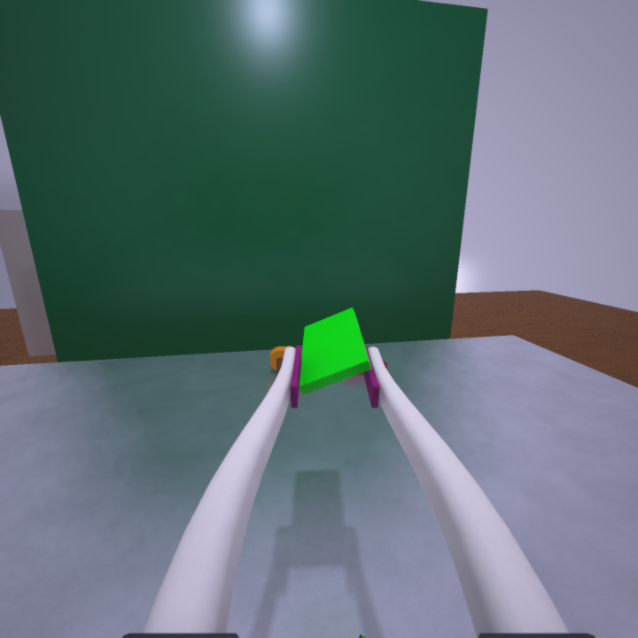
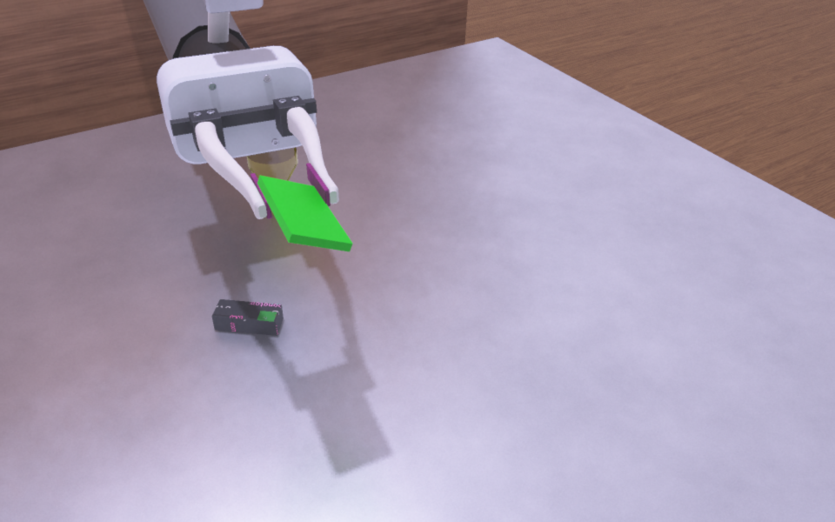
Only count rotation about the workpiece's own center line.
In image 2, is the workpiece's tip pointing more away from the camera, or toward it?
toward
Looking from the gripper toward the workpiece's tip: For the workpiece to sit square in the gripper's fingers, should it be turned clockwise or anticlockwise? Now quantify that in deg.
24° clockwise
